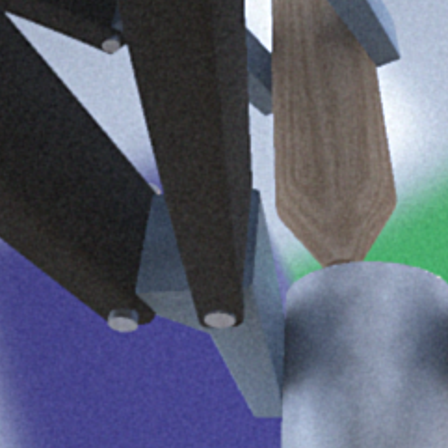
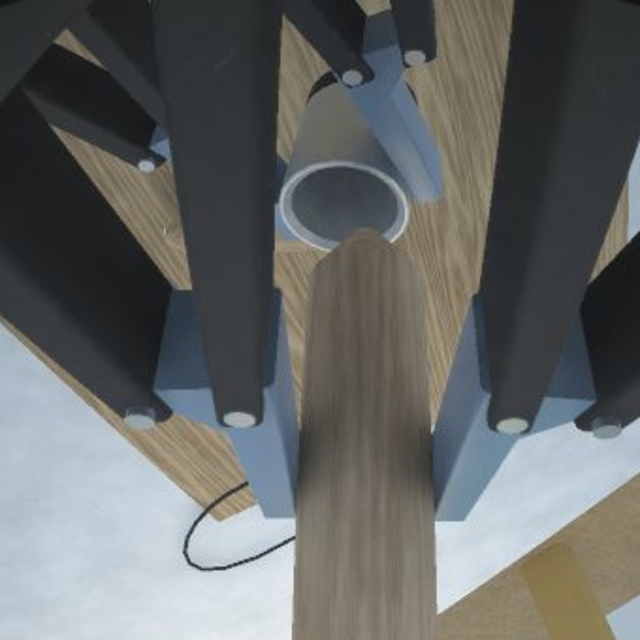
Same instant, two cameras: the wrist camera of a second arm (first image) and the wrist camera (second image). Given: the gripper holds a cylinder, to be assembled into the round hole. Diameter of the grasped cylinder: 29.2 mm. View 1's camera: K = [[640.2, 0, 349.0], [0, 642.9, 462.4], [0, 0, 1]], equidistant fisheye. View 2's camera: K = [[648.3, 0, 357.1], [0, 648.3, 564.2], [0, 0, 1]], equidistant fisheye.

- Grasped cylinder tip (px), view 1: [342, 267]
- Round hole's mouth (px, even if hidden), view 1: [370, 299]
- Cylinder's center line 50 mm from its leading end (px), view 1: [327, 110]
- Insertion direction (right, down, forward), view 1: [0.00, 0.98, -0.17]
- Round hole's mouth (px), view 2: [343, 211]
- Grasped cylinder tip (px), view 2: [365, 237]
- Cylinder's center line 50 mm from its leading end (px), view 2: [365, 391]
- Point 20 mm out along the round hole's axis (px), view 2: [334, 261]
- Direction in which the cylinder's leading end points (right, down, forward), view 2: [0.01, -0.96, 0.28]
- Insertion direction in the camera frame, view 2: [0.10, -0.95, 0.28]
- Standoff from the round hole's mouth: 9.7 mm
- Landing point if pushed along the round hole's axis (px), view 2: [369, 213]
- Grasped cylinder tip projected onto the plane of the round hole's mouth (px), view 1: [341, 306]
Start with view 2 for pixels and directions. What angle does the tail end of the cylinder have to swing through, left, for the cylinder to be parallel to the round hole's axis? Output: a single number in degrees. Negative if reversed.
5
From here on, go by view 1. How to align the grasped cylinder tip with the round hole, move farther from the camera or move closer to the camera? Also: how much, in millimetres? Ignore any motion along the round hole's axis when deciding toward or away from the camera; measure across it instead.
Closer, 3.4 mm
